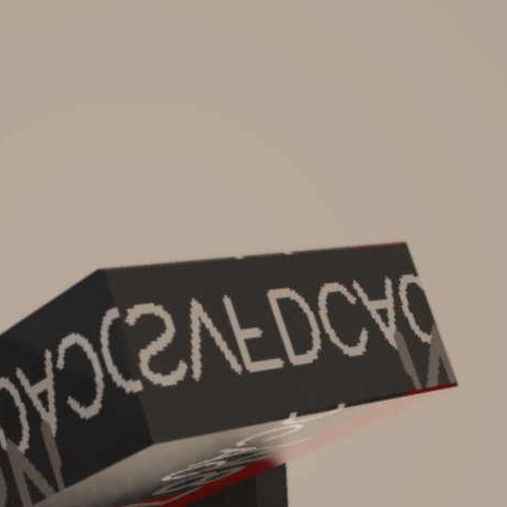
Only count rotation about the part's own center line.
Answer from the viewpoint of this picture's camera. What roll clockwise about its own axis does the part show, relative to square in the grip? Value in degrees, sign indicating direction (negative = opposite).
-22
